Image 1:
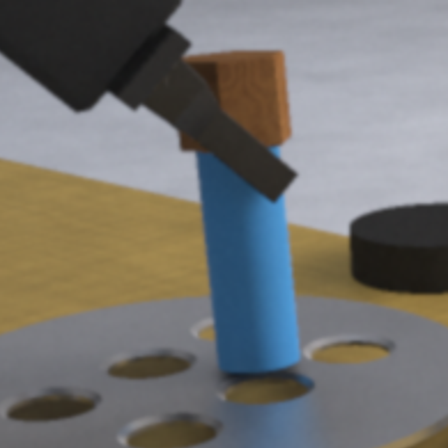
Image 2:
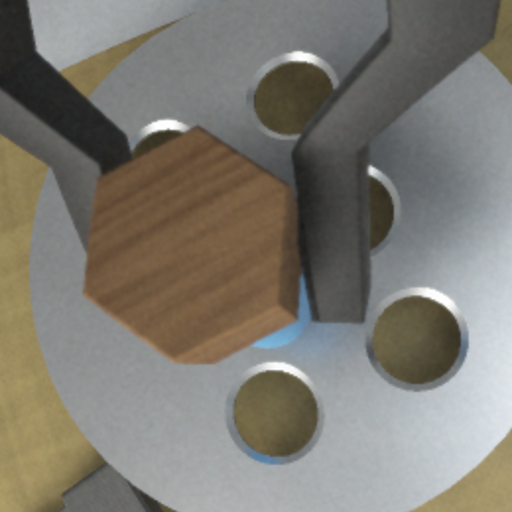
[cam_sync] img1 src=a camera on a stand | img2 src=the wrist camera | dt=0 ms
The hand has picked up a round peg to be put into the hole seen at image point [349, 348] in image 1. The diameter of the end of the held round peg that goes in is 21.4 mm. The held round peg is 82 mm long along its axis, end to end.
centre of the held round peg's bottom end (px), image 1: (259, 361)
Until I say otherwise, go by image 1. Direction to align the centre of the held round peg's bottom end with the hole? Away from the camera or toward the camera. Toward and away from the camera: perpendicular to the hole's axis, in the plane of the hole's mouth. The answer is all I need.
away
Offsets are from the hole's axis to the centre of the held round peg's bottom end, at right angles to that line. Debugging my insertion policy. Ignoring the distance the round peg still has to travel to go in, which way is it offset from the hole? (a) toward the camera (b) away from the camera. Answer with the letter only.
a
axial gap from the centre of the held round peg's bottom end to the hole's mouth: 1.6 mm
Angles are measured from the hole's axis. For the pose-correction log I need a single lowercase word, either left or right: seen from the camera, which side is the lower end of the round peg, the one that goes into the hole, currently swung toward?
right
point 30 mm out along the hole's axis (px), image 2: (242, 425)
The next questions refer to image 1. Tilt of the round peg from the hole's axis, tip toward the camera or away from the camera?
toward
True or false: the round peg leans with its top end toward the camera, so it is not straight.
False
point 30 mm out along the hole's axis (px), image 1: (345, 243)
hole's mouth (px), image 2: (273, 414)
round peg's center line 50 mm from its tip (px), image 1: (240, 176)
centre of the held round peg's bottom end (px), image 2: (268, 304)
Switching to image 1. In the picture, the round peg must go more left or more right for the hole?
More right
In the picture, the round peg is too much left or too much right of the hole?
Too much left
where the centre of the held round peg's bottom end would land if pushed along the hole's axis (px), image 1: (259, 367)
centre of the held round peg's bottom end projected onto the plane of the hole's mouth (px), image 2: (269, 304)
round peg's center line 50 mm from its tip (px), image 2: (229, 275)
